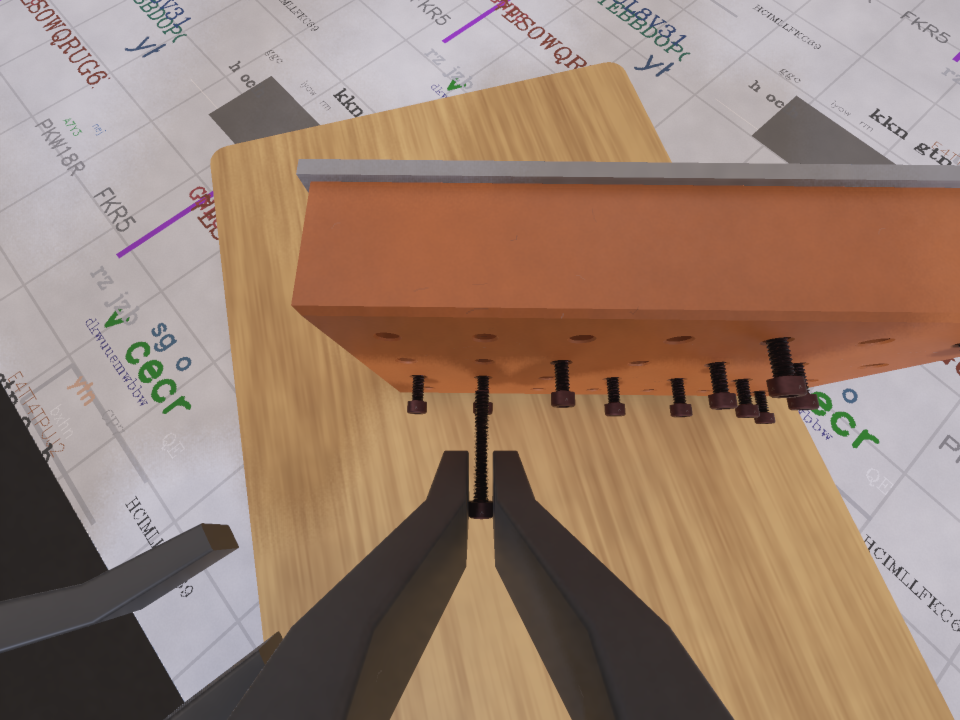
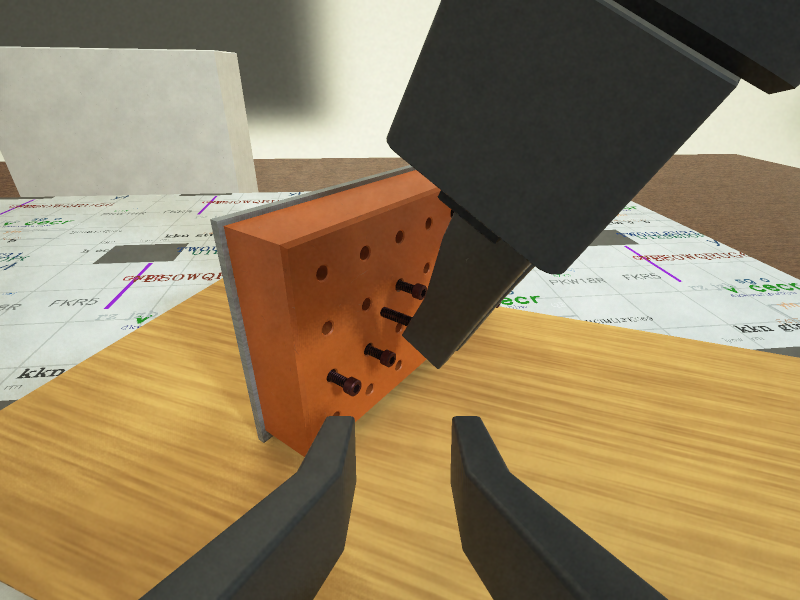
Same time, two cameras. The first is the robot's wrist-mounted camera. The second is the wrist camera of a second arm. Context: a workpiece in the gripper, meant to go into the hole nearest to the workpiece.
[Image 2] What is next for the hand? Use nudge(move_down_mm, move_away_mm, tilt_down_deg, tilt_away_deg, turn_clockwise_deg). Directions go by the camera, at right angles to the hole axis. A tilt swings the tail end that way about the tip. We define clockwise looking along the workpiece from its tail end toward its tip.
nudge(-0.3, 0.3, 0, 0, 0)

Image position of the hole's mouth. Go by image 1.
[483, 361]

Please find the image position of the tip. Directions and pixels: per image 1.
[482, 391]

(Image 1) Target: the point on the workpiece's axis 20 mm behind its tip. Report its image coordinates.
[481, 454]

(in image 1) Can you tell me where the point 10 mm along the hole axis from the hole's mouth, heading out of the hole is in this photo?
[483, 391]

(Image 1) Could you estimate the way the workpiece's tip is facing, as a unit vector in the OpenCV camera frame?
[0.01, -0.96, 0.27]

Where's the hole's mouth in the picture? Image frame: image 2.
[367, 304]

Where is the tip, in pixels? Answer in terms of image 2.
[383, 311]

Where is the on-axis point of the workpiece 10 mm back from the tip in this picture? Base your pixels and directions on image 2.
[400, 318]

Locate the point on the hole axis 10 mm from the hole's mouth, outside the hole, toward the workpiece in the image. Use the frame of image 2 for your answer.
[383, 311]

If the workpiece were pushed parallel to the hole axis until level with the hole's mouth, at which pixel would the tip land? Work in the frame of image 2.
[366, 305]

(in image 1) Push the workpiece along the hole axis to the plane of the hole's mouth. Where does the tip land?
[482, 361]

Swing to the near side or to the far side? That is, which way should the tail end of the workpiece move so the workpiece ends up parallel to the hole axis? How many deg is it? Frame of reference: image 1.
0°
